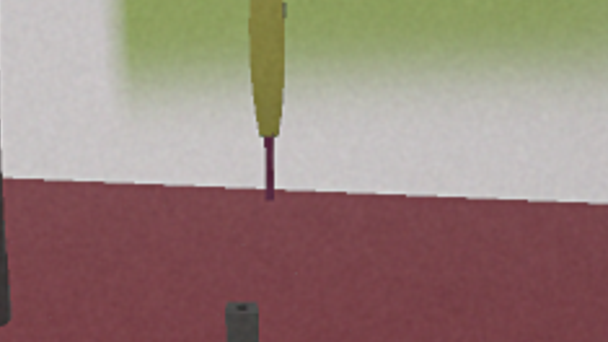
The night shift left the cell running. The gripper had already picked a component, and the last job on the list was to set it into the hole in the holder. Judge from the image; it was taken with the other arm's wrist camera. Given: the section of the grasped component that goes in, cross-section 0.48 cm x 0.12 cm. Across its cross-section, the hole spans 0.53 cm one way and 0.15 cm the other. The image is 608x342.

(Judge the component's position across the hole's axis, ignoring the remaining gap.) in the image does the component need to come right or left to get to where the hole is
left

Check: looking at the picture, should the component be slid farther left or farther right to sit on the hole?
Farther left

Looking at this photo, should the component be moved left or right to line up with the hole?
It should be moved left.

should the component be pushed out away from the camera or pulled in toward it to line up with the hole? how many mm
pulled in toward the camera, 8 mm
